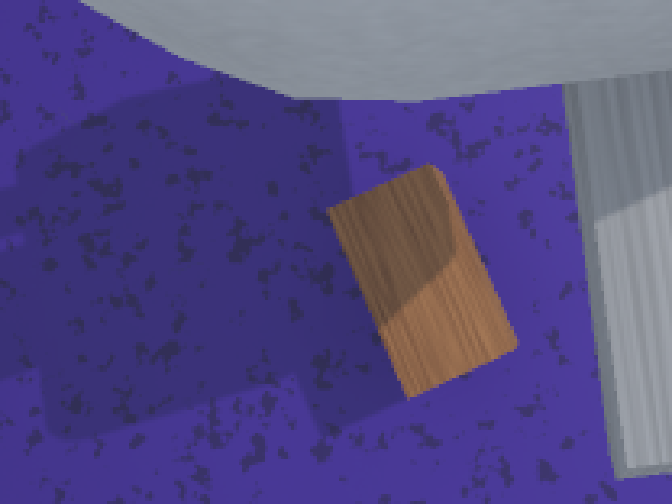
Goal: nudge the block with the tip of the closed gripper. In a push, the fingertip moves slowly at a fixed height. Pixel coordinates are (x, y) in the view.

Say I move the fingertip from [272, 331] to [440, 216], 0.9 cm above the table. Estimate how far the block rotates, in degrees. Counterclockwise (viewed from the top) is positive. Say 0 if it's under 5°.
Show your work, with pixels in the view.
In the view, it goes mostly right.
The center of mass is at [426, 279].
The push's line passes above the center of mass.
Pushing right, above the center of mass, turns it clockwise.
Answer: -50
